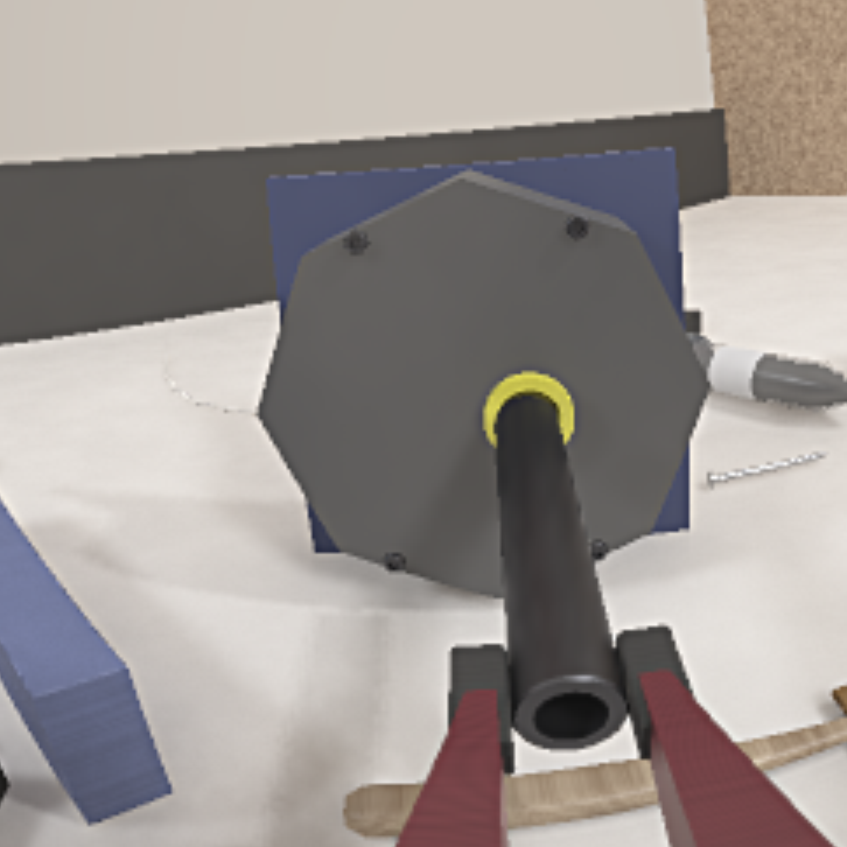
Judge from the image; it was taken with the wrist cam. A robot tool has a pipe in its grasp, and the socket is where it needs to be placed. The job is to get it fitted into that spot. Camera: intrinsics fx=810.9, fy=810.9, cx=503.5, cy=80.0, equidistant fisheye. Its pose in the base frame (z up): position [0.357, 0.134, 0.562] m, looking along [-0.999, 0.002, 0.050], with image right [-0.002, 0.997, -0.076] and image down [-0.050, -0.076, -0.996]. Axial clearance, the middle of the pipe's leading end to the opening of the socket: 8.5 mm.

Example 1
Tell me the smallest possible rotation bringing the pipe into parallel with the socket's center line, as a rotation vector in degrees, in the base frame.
[0, -3, -2]
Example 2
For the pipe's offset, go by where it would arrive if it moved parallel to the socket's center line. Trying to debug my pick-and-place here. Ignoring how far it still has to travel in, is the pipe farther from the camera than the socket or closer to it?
Closer
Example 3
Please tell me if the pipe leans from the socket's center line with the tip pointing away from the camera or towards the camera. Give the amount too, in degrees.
towards, 3°
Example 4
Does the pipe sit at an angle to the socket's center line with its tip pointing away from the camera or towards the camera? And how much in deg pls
towards, 3°
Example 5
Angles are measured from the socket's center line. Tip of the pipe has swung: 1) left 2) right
1
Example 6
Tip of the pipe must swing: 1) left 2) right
2
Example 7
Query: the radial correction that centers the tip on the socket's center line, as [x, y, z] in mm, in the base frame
[0.0, 0.9, -1.8]
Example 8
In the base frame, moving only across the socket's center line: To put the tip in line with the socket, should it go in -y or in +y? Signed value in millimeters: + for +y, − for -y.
1
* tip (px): x=526, y=425
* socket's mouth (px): x=529, y=419
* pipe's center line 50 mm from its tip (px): x=540, y=515
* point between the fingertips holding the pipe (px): x=561, y=655
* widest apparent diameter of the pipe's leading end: 65 px
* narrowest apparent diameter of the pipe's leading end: 57 px
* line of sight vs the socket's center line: 21°
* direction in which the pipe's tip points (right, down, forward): [-0.03, -0.01, 1.00]
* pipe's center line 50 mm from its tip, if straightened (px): x=532, y=505
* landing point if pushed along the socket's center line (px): x=525, y=414
